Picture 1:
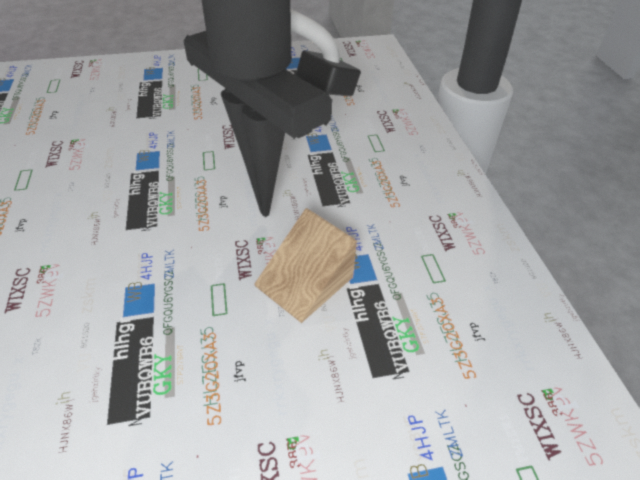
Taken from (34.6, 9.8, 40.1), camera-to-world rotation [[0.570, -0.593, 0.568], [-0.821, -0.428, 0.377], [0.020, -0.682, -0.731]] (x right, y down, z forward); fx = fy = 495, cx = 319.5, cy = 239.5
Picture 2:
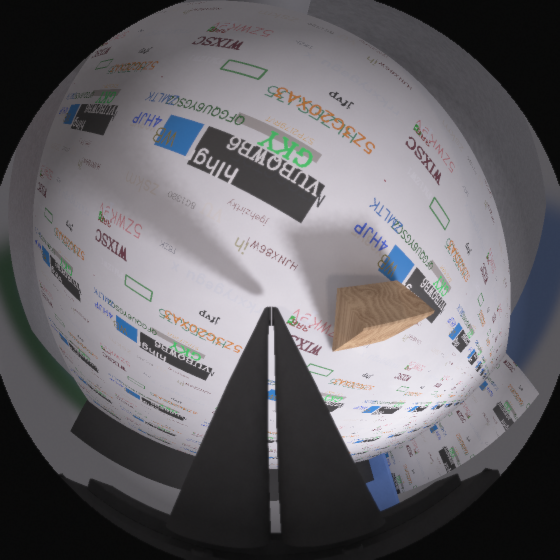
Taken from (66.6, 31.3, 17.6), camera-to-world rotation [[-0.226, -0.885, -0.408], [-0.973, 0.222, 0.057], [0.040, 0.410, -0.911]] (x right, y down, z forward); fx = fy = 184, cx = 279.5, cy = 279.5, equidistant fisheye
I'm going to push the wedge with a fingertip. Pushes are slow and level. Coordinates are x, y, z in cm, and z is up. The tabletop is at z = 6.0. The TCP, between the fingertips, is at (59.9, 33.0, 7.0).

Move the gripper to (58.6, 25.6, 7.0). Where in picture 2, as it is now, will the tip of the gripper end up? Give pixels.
(371, 299)

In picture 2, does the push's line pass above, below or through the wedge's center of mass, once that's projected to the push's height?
Above it

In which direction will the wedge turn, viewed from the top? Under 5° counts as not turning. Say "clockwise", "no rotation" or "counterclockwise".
clockwise

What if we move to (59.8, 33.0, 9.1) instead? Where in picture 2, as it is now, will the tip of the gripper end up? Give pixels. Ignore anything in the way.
(271, 329)
